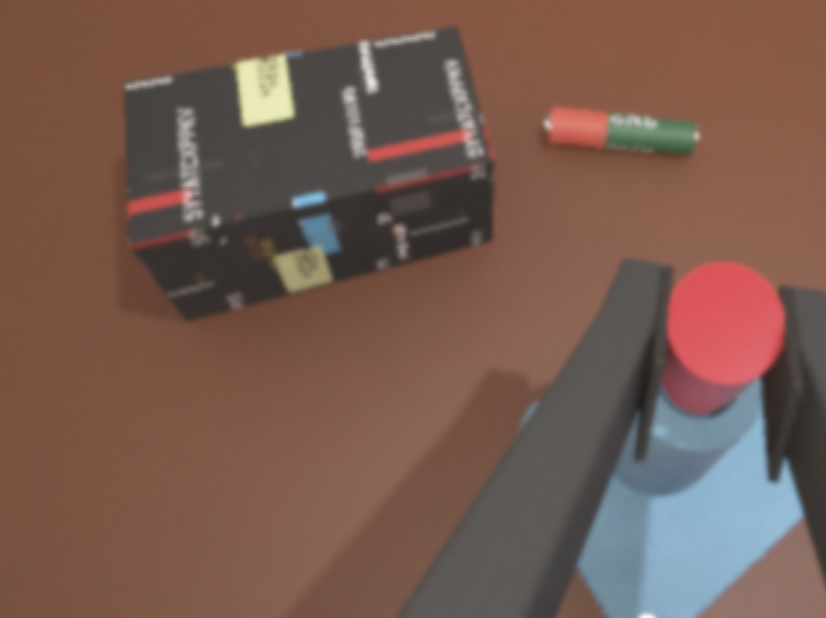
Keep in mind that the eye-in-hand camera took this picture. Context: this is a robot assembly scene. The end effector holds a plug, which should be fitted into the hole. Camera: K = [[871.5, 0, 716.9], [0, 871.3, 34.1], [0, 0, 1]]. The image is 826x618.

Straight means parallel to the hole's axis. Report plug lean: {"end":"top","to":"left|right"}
{"end":"top","to":"left"}
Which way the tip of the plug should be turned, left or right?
It should be turned to the left.
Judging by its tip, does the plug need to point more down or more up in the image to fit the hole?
down
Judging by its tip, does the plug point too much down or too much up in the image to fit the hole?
up
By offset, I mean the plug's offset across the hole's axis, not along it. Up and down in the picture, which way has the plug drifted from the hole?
Down
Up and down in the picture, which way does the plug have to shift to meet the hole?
Up
